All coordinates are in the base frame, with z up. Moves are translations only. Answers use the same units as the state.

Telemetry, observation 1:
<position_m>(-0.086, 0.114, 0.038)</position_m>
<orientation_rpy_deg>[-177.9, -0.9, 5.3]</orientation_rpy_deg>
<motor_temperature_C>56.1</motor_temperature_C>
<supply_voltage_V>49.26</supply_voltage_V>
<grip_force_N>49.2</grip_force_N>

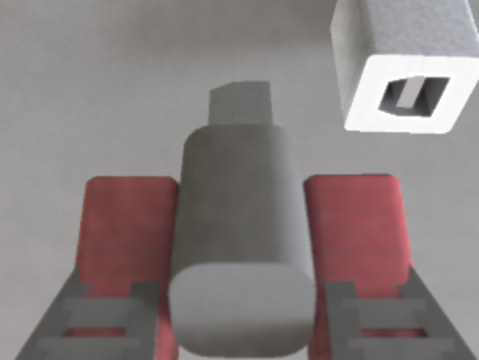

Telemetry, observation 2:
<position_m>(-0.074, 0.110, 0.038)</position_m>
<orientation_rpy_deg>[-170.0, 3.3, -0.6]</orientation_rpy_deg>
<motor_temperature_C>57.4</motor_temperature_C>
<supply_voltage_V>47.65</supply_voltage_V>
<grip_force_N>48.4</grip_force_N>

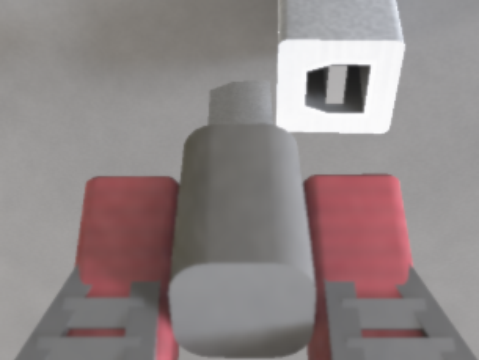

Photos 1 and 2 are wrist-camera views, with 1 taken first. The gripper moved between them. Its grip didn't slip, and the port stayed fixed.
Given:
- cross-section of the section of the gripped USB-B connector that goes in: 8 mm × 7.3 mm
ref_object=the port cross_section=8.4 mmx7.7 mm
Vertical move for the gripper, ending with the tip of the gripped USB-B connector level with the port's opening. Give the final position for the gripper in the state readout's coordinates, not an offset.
(-0.074, 0.110, 0.035)
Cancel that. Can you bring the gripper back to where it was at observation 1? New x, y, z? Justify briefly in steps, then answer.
Now at (-0.074, 0.110, 0.038)
Move by (-0.012, 0.004, 0.000)
x: -0.074 - 0.012 = -0.086
y: 0.110 + 0.004 = 0.114
z: 0.038 + 0.000 = 0.038
Answer: (-0.086, 0.114, 0.038)
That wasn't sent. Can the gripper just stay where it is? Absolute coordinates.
(-0.074, 0.110, 0.038)
